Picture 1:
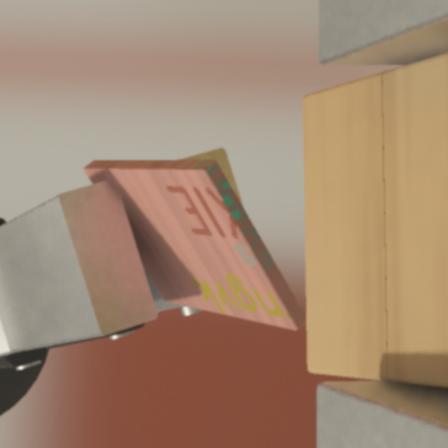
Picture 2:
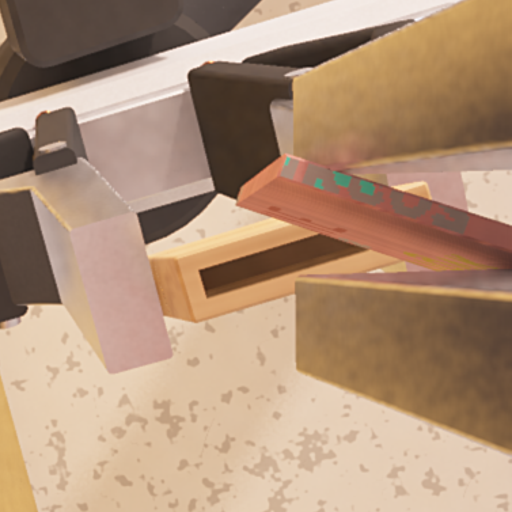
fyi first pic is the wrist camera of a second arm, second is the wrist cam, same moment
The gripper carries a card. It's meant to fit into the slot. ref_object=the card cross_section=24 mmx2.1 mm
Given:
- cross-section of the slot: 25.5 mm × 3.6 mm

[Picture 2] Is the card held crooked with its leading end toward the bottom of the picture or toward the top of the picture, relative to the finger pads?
Down

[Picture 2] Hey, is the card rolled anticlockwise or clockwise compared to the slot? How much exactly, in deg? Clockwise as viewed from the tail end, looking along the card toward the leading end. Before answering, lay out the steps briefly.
Across its leading end, its midline runs from [345, 242] to [352, 223]
Matched to the slot, that would run from [352, 242] to [346, 223]
So it's rolled about 36° clockwise
Answer: Clockwise, 36°

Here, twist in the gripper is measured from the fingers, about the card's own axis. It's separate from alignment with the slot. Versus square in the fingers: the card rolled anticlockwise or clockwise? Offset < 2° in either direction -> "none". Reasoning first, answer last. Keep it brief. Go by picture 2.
Across its leading end, its midline runs from [345, 242] to [352, 223]
Square in the fingers, that would run from [349, 242] to [349, 222]
So it's rolled about 20° clockwise
Answer: Clockwise

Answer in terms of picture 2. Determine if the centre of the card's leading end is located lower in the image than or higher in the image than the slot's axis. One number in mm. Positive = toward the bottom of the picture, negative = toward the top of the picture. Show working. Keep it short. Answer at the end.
Leading end at [349, 232], slot at [309, 252]
Gap along the axis ≈ 13.0 mm
Pushed straight in, it lands at [312, 235]
Its miss has a component of 16.9 px toward the top of the picture
Scale that way ≈ 8.64 px/mm
Offset = 16.9 / 8.64 = 2.0 mm
Answer: -2.0

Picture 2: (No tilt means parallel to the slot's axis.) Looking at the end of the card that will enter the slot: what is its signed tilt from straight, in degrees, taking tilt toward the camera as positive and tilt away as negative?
-7°

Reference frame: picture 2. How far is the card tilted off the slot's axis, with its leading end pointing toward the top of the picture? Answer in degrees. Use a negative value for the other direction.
-2
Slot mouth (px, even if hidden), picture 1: [336, 233]
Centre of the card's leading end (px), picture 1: [257, 247]
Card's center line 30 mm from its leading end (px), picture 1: [135, 232]
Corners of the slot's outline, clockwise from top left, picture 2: [198, 269], [413, 205], [422, 235], [207, 299]
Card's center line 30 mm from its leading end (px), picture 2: [421, 213]
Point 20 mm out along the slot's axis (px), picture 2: [369, 250]
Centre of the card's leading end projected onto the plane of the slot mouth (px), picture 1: [321, 241]

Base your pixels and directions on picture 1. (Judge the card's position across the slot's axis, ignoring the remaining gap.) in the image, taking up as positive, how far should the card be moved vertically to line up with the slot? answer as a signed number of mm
+0.7 mm

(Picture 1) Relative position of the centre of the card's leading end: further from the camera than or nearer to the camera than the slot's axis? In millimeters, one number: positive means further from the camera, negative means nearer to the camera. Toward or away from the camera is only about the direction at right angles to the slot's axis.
-1.9

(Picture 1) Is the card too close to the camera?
Yes.
